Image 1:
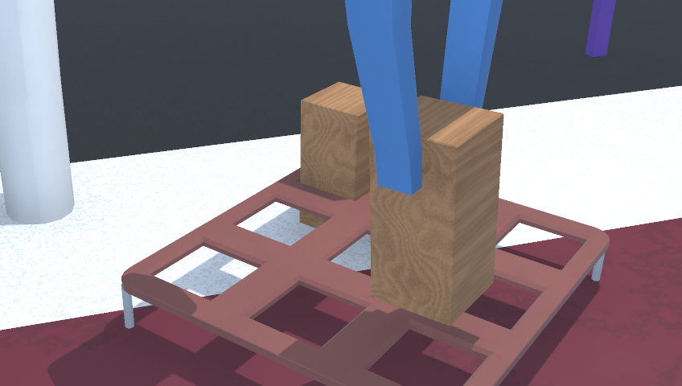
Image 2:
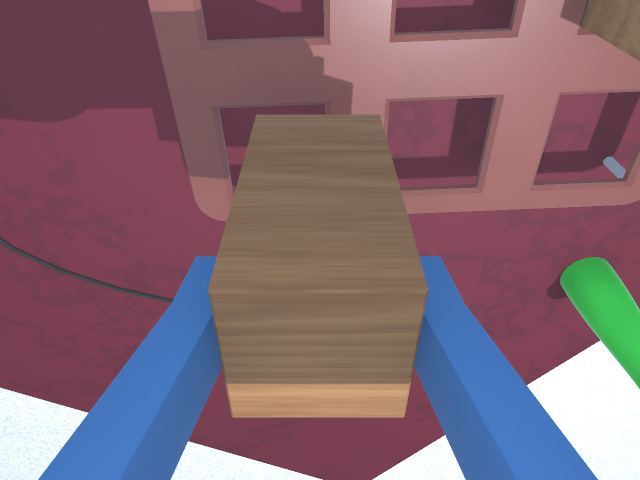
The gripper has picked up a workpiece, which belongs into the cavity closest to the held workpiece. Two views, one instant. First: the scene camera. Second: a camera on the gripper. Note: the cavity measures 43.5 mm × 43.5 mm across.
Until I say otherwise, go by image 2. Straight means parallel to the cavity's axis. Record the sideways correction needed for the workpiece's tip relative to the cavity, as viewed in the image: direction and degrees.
Left, 2°
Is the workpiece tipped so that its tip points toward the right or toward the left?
Its tip points toward the right.
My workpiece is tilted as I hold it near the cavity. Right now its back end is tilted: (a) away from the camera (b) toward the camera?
b
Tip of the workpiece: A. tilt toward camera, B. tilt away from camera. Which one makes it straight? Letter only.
A
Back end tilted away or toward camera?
toward
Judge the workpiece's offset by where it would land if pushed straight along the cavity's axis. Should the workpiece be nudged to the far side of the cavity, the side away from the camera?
Yes
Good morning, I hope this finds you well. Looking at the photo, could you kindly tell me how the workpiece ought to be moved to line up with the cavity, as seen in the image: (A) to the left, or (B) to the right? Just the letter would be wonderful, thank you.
A
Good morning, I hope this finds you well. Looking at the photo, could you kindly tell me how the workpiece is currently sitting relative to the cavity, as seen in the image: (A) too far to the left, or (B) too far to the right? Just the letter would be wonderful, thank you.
B
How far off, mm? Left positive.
-16.8 mm
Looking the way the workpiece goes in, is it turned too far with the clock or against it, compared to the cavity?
With it
